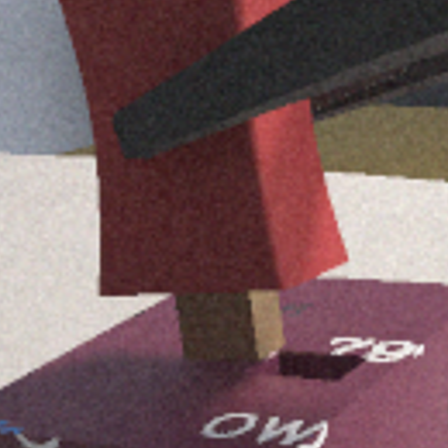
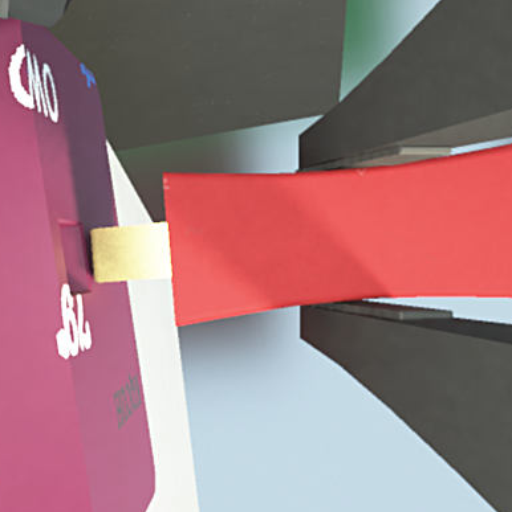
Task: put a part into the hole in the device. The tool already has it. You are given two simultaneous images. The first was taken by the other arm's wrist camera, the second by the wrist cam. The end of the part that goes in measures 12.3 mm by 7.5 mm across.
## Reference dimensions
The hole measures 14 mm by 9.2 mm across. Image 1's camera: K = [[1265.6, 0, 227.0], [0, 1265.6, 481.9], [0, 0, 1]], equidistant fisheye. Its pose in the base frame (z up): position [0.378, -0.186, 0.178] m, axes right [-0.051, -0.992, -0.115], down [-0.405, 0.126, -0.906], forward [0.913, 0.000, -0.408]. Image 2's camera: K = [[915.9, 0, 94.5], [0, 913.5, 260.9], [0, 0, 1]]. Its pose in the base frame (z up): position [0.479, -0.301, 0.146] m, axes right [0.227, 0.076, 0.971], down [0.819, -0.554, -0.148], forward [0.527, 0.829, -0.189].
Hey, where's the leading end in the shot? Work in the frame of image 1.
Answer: [234, 353]
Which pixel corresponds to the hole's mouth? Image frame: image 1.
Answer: [306, 364]
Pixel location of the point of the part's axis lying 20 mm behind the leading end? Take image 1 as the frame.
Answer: [214, 215]
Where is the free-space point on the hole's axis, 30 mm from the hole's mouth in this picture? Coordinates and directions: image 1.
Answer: [284, 150]
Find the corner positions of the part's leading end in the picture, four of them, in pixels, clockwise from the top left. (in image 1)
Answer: [186, 360], [212, 347], [282, 347], [257, 360]
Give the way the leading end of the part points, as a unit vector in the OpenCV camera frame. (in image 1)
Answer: [0.14, 0.94, 0.32]
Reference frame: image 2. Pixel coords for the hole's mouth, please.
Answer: [76, 257]
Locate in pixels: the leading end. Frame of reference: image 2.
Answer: [97, 255]
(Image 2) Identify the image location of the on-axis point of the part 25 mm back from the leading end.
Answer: [271, 241]
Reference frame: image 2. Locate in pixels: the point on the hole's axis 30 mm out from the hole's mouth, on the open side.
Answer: [303, 222]
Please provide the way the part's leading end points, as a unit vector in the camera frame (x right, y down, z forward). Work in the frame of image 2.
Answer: [-0.99, 0.08, 0.12]
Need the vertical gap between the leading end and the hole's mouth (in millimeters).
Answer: 0.8
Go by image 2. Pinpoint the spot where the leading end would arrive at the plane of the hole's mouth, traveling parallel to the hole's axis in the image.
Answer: [92, 256]
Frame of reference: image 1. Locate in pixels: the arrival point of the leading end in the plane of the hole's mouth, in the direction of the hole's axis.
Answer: [235, 358]
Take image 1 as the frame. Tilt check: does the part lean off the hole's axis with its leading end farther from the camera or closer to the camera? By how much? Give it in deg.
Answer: 5° closer
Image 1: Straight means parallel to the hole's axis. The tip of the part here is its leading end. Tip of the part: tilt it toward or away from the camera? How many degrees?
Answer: Away, 5°
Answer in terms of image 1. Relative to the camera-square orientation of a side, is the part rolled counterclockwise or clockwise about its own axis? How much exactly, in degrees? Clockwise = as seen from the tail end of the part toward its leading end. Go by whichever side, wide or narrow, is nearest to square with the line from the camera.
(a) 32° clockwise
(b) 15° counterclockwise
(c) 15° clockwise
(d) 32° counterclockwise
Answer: a
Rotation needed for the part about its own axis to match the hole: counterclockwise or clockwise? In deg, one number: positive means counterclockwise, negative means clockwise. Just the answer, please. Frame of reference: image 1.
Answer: 0
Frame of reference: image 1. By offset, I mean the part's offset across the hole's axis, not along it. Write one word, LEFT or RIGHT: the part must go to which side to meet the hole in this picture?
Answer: RIGHT
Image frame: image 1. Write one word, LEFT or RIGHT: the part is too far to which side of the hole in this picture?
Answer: LEFT
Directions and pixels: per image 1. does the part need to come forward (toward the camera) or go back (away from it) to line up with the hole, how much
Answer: forward, 5.8 mm
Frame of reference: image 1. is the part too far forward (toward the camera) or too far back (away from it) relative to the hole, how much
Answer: too far back, 5.8 mm
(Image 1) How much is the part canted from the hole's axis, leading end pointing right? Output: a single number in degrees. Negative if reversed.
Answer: 1
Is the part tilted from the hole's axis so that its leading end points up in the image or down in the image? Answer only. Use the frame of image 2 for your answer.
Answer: up
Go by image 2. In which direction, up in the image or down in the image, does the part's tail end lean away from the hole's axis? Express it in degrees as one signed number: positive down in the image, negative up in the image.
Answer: 4
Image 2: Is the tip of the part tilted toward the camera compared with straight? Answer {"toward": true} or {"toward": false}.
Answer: {"toward": true}
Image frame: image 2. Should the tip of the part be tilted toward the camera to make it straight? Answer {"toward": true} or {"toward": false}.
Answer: {"toward": false}
